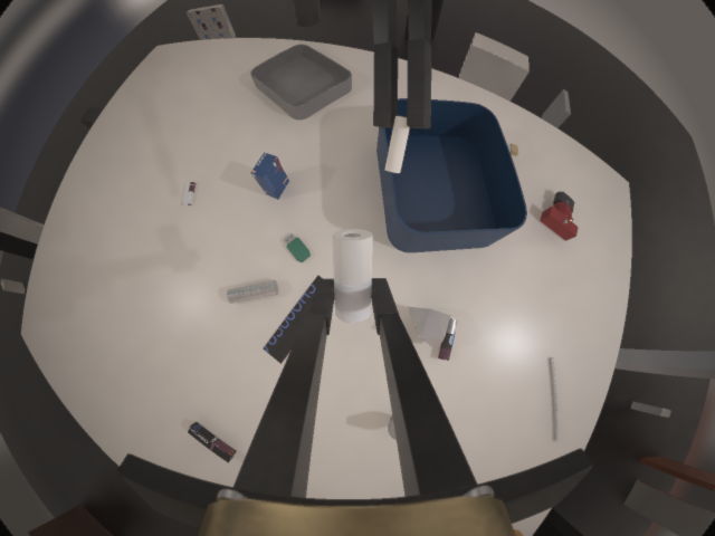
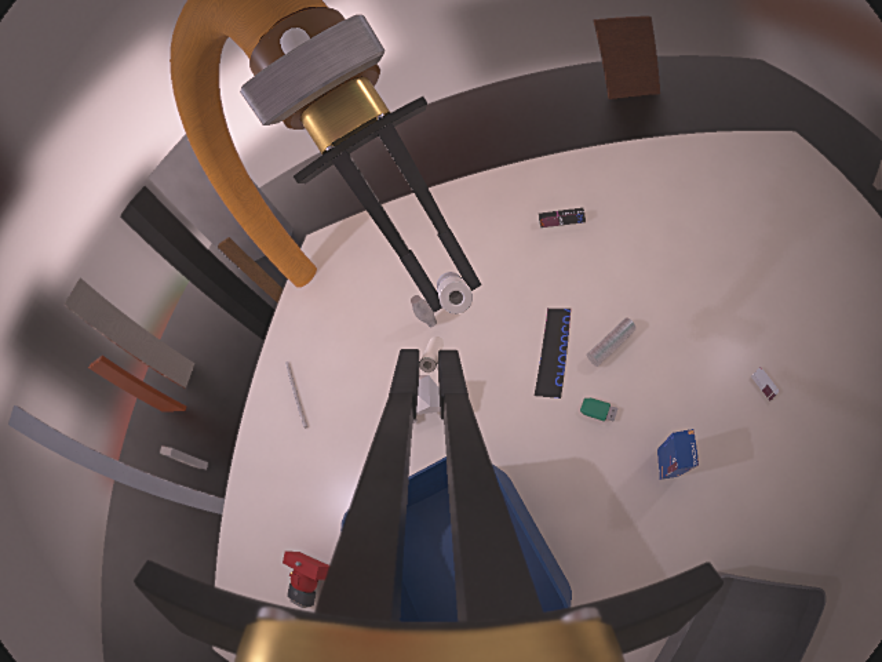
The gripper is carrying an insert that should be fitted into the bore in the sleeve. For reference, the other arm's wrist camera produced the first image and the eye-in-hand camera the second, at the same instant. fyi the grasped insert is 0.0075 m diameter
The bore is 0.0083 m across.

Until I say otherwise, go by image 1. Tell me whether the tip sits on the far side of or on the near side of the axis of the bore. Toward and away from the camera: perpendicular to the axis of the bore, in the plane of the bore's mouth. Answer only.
Far side
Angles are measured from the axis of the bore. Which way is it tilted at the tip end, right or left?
left
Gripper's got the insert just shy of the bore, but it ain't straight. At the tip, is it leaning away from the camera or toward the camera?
Away
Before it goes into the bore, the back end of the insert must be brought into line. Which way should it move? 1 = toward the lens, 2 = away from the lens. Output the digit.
2
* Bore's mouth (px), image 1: (352, 234)
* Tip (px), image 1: (392, 171)
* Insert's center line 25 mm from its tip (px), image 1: (402, 121)
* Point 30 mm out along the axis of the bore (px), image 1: (352, 171)
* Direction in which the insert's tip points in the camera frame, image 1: [-0.17, 0.87, 0.46]
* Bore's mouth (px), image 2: (456, 298)
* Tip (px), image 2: (436, 343)
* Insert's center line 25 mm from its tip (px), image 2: (428, 363)
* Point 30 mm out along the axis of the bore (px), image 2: (462, 310)
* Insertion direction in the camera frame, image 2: [-0.05, -0.30, 0.95]
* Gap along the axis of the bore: 30 mm
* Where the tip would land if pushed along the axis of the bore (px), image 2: (434, 326)
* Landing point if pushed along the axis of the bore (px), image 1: (390, 229)
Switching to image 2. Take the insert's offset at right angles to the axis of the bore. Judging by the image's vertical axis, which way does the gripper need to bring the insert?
Up
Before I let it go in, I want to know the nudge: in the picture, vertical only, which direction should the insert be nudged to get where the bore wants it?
Up
